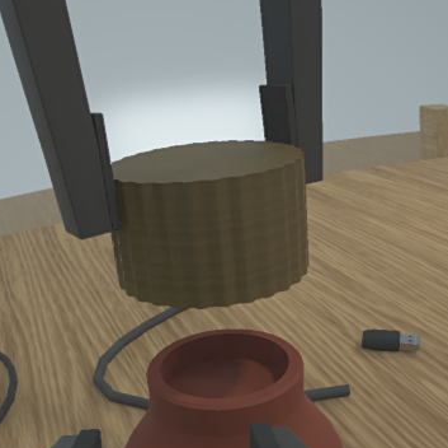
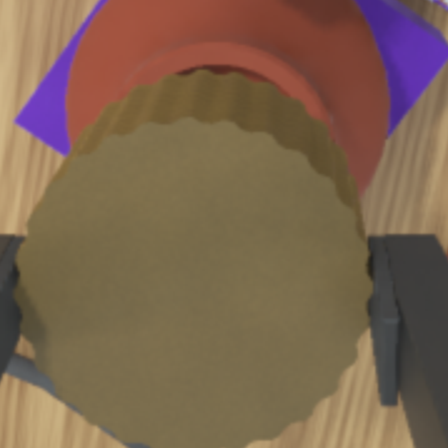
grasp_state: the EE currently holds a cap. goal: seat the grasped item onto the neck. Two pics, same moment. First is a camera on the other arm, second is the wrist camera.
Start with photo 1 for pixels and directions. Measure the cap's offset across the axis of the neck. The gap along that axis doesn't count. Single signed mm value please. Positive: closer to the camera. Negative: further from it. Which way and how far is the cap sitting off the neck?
-2
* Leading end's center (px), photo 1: [213, 268]
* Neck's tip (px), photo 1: [224, 363]
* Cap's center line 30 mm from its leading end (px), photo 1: [202, 162]
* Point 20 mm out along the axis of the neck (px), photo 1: [219, 301]
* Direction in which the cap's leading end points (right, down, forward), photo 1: [0.12, 0.89, 0.45]
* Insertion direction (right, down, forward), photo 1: [0.12, 0.89, 0.45]
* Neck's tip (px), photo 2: [218, 158]
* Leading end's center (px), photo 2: [207, 218]
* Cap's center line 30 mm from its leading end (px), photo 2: [194, 287]
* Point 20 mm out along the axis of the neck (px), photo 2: [211, 191]
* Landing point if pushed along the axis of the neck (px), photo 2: [217, 167]
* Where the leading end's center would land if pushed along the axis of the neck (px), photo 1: [221, 360]
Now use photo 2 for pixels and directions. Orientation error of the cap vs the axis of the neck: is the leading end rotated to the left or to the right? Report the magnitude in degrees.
0°
